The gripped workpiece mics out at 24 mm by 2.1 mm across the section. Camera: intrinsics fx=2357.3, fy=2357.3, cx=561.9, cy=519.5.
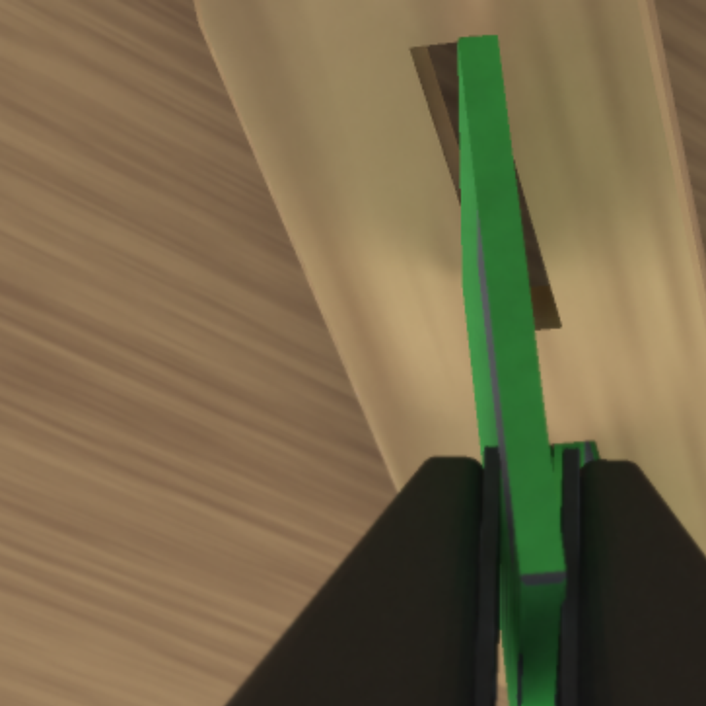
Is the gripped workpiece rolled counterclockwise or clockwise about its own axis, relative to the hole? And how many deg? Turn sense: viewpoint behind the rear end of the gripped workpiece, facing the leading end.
11° clockwise
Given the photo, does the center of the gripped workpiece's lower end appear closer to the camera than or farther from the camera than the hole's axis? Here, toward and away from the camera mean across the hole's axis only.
closer
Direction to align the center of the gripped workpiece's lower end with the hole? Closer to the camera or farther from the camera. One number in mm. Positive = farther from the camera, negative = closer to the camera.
4
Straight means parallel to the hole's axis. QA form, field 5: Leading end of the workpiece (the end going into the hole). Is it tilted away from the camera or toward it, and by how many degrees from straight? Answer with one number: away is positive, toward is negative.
-6°
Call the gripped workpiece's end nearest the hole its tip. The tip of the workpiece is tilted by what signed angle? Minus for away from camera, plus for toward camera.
+6°
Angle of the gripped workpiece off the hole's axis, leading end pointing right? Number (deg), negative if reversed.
-8
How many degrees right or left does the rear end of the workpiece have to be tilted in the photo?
8° left.
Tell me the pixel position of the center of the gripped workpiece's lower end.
(478, 167)
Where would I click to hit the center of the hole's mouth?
(491, 198)
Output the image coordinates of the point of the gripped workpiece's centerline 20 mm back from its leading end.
(514, 476)
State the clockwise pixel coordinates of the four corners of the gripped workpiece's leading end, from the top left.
(457, 34), (497, 31), (495, 280), (461, 283)
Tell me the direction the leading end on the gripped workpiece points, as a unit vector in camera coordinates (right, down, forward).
[-0.11, -0.89, 0.45]
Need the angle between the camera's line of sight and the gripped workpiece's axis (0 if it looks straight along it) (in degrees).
55
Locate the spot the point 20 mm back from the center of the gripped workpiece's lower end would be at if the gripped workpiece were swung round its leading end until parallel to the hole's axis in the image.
(465, 456)
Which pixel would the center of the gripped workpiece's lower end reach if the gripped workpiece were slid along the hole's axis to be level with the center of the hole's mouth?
(479, 147)
